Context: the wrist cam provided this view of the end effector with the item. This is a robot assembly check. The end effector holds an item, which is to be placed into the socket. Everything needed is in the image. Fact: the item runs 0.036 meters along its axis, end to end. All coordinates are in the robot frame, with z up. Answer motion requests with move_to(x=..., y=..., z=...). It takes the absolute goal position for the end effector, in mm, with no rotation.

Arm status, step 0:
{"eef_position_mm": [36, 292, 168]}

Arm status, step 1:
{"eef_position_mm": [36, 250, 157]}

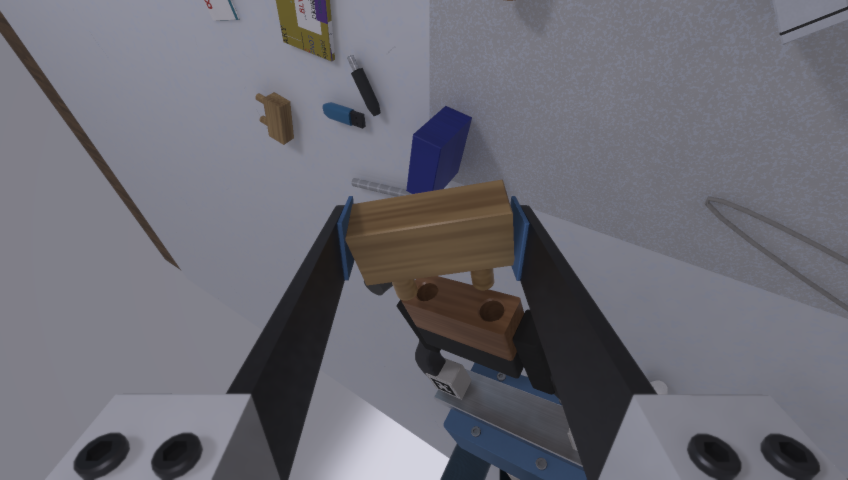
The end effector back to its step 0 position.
move_to(x=36, y=292, z=168)
